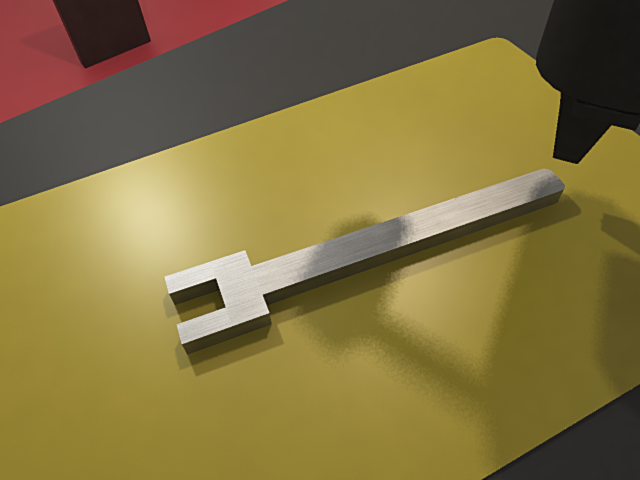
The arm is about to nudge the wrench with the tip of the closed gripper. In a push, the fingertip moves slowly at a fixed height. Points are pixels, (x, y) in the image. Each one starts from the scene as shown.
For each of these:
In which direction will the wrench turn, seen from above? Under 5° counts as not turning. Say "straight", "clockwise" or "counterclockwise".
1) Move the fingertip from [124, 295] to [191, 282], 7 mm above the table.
straight
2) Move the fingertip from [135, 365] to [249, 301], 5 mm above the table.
straight
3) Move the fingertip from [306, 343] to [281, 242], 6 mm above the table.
clockwise
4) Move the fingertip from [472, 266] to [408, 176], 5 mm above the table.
counterclockwise
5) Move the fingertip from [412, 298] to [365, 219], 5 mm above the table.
counterclockwise
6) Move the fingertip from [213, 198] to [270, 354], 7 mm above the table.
counterclockwise
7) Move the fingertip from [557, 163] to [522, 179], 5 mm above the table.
straight
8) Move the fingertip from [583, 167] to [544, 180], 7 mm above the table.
straight
